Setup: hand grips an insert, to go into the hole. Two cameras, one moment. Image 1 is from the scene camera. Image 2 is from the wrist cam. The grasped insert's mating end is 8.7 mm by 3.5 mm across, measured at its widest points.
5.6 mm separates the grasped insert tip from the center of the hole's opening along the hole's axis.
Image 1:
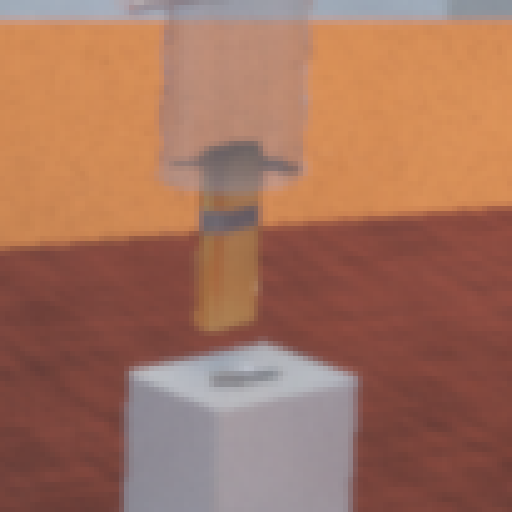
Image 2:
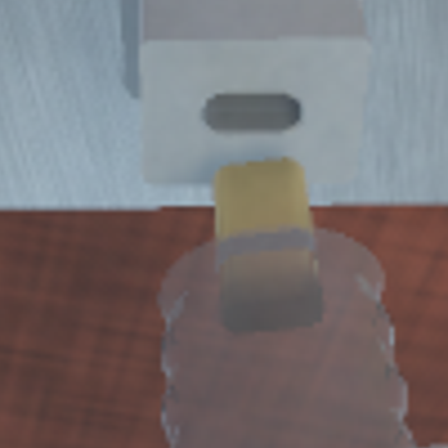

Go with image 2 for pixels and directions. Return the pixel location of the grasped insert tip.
[258, 175]
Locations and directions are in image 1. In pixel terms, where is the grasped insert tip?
[225, 322]
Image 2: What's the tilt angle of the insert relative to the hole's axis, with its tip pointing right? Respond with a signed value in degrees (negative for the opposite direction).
0
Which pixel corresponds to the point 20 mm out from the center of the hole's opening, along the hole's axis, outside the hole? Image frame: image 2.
[267, 245]
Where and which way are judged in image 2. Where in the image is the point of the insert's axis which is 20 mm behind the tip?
[273, 315]
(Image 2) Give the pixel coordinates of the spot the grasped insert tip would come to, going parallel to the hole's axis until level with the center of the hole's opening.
[254, 142]
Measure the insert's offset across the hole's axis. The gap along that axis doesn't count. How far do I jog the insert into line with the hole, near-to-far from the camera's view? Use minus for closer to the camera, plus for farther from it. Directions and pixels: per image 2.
-3 mm
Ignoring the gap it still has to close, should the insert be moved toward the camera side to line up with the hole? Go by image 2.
Yes
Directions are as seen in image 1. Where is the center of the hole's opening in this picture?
[243, 376]
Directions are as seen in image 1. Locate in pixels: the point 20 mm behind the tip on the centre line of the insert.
[233, 147]
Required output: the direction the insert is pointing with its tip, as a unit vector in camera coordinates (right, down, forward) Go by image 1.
[-0.08, 0.91, 0.41]
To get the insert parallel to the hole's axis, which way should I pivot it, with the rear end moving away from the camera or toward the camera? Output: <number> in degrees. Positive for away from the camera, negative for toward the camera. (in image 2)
0
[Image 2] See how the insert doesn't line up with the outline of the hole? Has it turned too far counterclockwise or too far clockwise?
counterclockwise
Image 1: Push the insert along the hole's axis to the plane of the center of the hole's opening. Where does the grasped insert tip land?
[223, 369]
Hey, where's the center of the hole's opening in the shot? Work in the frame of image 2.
[252, 115]
